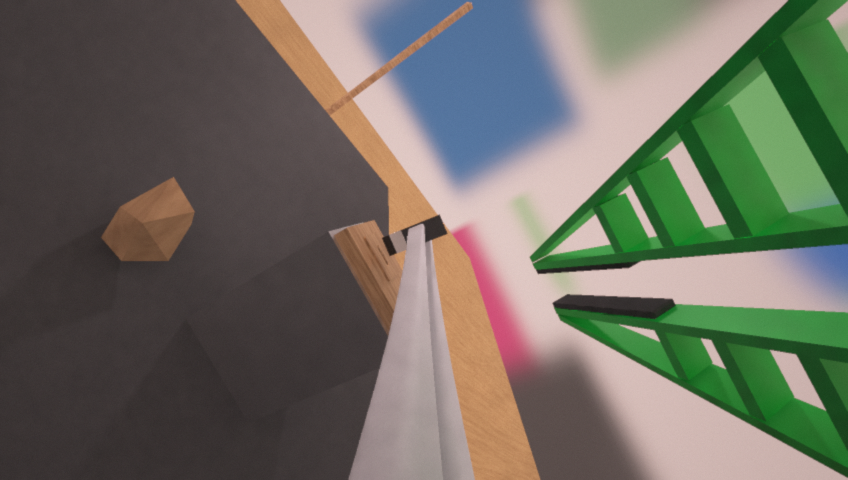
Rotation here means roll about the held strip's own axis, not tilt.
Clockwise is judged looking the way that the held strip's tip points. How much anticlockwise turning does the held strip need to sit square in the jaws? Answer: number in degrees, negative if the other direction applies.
+28
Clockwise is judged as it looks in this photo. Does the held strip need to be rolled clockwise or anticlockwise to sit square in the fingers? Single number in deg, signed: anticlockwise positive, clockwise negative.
+28
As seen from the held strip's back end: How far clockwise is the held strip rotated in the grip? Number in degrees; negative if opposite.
+28
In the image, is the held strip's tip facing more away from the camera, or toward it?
Away
